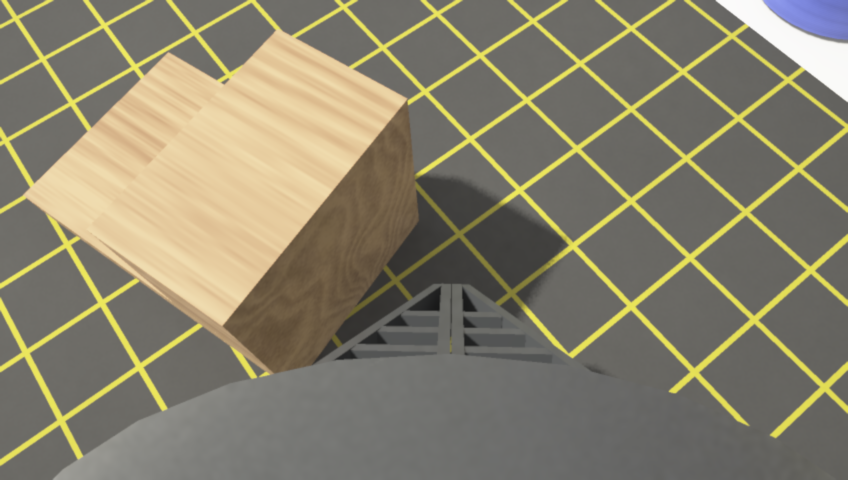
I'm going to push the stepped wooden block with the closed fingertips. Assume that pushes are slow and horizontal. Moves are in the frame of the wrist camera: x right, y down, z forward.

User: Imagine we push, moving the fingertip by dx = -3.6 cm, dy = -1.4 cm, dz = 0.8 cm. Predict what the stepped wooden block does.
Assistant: It slides, and turns clockwise by about 10° (seen from above).

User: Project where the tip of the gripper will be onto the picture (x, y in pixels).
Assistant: [257, 232]

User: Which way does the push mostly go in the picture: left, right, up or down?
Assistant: left

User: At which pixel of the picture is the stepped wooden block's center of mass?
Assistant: [251, 209]
